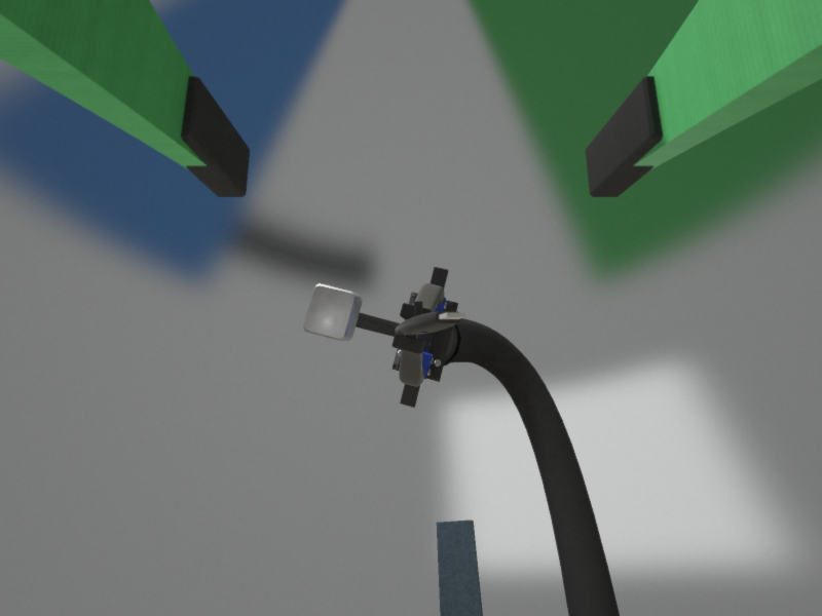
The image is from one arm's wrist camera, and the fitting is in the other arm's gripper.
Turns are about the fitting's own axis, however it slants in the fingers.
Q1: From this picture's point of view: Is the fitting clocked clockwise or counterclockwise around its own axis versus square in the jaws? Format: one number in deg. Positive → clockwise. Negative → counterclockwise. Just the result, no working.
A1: -14
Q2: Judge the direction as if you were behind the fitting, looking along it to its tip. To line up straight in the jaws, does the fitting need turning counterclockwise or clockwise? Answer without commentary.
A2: Counterclockwise
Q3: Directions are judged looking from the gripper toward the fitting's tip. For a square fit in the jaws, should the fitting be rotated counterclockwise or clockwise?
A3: Counterclockwise
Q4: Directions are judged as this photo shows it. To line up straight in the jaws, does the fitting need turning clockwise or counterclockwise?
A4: Clockwise
